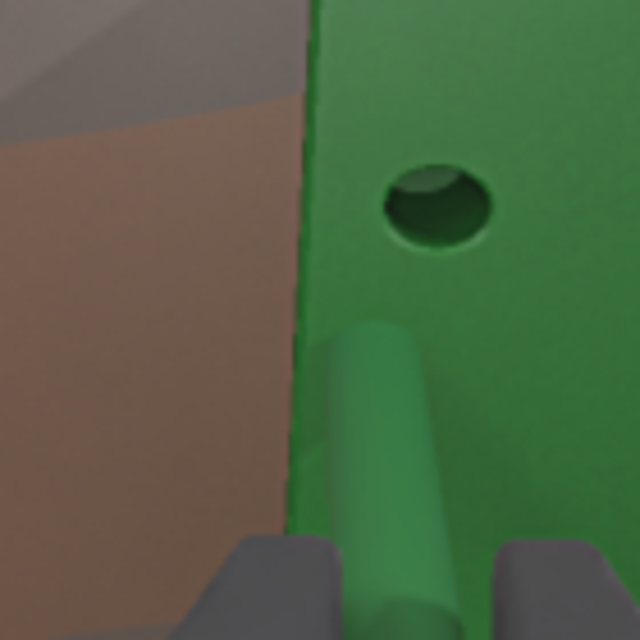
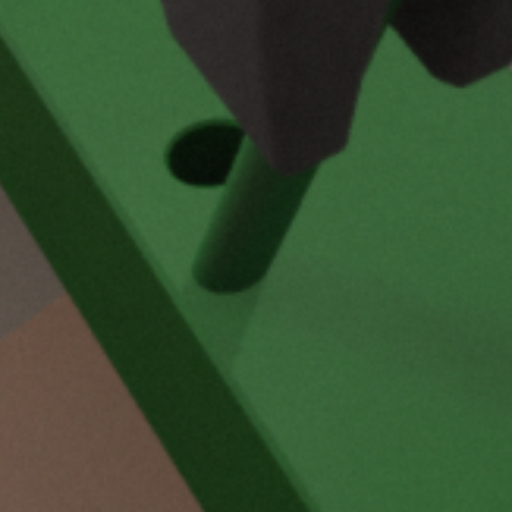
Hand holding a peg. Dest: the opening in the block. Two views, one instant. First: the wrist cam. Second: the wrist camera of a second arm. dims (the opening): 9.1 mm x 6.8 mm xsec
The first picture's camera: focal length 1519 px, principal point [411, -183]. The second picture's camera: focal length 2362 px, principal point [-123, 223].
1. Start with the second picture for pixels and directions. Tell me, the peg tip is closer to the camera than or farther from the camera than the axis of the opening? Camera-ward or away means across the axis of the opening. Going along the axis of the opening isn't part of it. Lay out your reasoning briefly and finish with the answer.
The second picture: leading end at [231, 265], opening at [213, 152]
The first picture: leading end at [371, 350], opening at [438, 209]
Let g be the gap along the axis, d the offset away from the second picture's camera, and s the offset to the right in the second picture
s ≈ 3.7 mm
In the second picture it looks -9.8 mm out along the axis: 0.58 g + 0.81 d - 0.01 s = -9.8
In the first picture it looks -9.3 mm across the axis (right is positive): 0.89 d + 0.45 s = -9.3
Solving: g = 0.4 mm, d = -12.3 mm
Answer: Closer
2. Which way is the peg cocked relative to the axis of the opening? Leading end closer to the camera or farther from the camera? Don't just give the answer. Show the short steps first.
Leading end at [231, 265]
10 mm back along its center line: [253, 216]
If it were straight, that would be at [245, 204]
The difference has a component of 9.7 px closer to the camera
At about 9.4 px/mm, that's 9.7 / 9.4 = 1.0 mm
Its tail end leans asin(1.0 / 10) = 6° that way, so its leading end points farther from the camera
Answer: Farther
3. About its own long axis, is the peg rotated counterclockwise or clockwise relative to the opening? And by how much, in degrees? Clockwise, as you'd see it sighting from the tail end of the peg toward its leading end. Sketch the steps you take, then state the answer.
Across its leading end, its midline runs from [217, 244] to [244, 286]
Matched to the opening, that would run from [218, 243] to [244, 286]
So it's rolled about 2° counterclockwise
Answer: 2 degrees counterclockwise
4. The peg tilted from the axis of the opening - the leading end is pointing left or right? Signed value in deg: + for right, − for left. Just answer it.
-5
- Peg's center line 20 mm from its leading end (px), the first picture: [384, 486]
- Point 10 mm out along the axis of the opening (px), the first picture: [450, 242]
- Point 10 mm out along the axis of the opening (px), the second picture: [226, 90]
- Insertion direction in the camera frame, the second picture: [0.00, 0.55, 0.84]
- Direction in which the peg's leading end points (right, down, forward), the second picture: [-0.06, 0.44, 0.90]
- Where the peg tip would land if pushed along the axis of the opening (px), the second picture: [230, 268]
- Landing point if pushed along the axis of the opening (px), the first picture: [371, 348]
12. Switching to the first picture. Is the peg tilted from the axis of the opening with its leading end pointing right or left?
Right
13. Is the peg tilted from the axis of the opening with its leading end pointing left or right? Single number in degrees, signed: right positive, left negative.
2
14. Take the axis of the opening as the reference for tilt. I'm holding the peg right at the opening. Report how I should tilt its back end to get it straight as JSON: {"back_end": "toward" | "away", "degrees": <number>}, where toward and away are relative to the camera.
{"back_end": "toward", "degrees": 8}
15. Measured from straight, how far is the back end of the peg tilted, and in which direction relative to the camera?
8°, away from the camera
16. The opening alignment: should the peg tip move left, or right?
Right
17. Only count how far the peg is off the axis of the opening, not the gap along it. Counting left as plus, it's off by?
8.2 mm
